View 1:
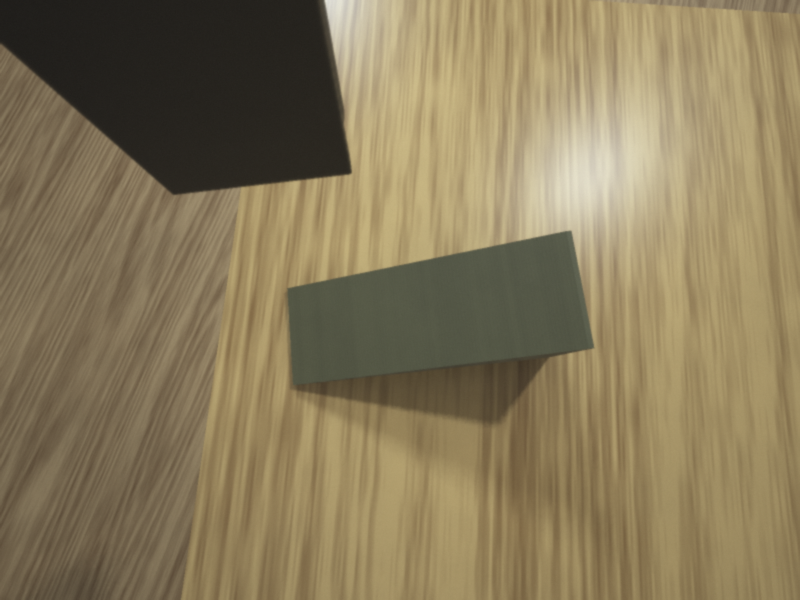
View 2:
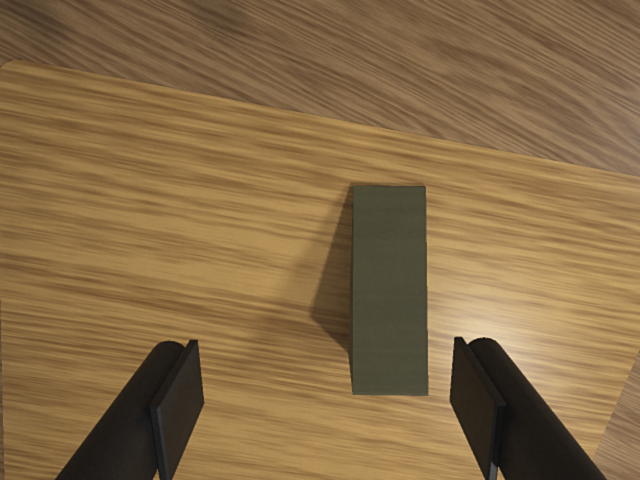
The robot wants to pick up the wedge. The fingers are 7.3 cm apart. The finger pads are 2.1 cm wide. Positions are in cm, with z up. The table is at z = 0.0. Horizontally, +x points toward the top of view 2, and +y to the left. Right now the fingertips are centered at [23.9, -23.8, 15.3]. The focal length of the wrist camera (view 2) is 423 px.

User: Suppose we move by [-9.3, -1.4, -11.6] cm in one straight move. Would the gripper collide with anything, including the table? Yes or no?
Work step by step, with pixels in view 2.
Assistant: Path of the gripper's tip: [326, 370] to [346, 396]
Height above the table: 15.3 cm to 3.7 cm
After 13.7 cm, a finger hits the wedge at [411, 392].
Answer: Yes

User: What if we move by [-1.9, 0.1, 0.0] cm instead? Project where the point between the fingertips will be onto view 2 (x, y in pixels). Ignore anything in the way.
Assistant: [323, 426]

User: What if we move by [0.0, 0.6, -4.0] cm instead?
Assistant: [309, 311]
